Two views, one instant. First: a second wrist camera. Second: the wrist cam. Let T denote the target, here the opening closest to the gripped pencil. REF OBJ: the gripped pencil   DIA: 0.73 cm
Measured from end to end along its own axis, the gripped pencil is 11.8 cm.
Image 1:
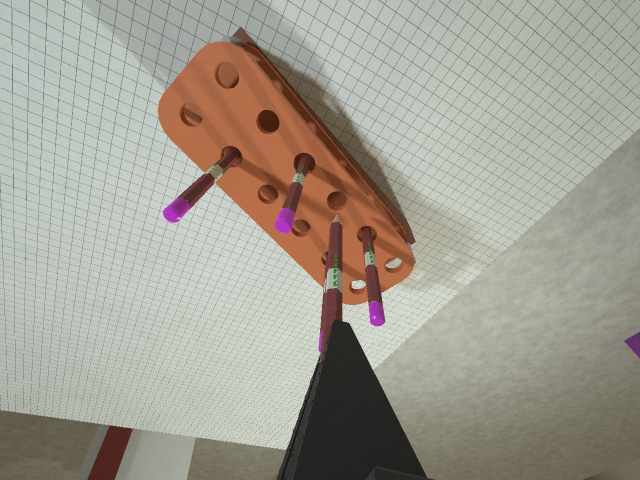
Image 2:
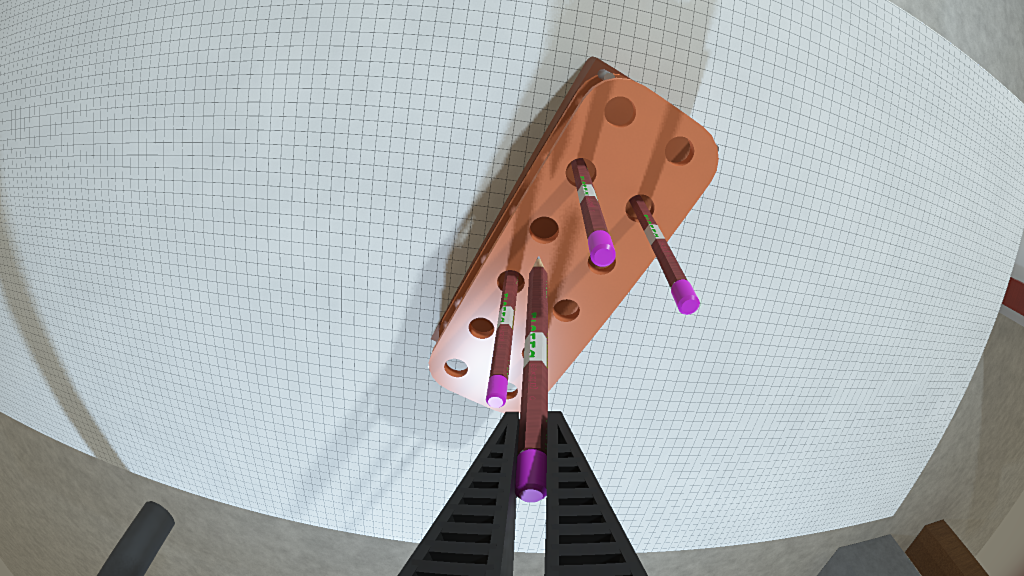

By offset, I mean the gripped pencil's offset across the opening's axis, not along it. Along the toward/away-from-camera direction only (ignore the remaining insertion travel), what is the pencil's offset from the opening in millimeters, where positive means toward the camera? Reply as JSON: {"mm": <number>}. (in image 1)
{"mm": 3}
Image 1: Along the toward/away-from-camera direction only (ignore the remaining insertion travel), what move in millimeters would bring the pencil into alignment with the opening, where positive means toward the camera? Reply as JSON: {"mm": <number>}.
{"mm": -3}
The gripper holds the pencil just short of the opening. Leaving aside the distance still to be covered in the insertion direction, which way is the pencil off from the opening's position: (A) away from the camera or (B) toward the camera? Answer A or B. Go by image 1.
B
